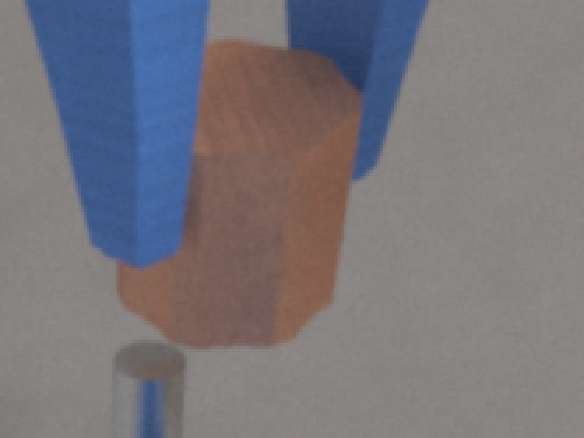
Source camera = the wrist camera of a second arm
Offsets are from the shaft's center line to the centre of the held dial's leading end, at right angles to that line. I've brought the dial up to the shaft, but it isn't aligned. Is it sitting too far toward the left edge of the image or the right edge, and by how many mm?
The right edge, 7.8 mm
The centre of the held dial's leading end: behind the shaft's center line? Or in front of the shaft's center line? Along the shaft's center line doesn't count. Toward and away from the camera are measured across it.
behind
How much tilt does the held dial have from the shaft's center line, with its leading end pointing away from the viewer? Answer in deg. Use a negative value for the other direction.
8
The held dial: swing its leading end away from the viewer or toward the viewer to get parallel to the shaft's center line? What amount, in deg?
8 degrees toward
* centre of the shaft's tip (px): [150, 360]
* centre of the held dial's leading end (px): [224, 285]
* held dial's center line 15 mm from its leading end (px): [232, 165]
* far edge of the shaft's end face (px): [152, 341]
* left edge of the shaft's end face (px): [113, 358]
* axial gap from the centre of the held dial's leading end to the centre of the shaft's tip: 7.9 mm
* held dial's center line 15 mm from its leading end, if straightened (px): [235, 156]
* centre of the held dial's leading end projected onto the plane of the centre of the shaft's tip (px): [219, 345]
